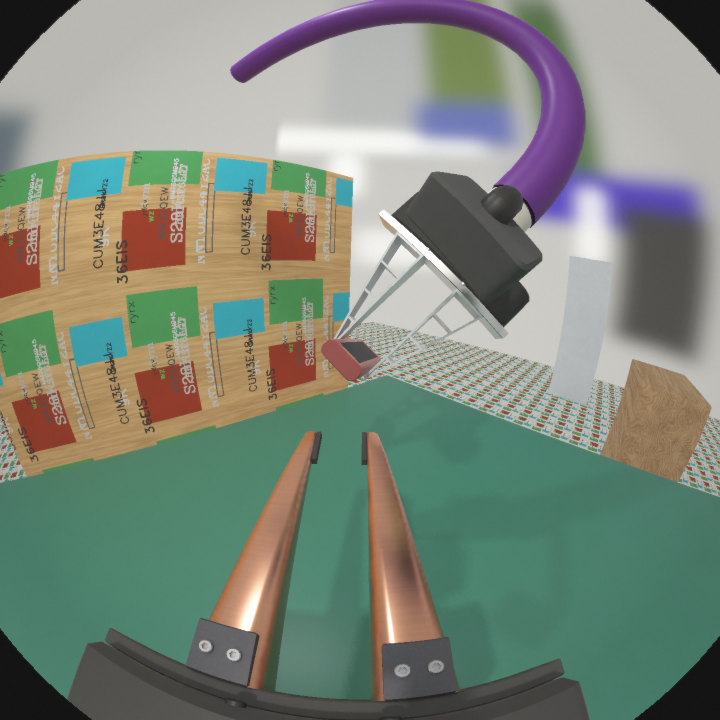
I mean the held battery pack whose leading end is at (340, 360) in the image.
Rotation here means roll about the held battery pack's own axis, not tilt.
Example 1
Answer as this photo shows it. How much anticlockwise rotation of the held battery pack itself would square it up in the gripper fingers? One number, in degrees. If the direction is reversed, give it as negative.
-2.3

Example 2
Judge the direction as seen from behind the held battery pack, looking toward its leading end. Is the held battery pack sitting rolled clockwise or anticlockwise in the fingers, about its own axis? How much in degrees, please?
Clockwise, 2.3°
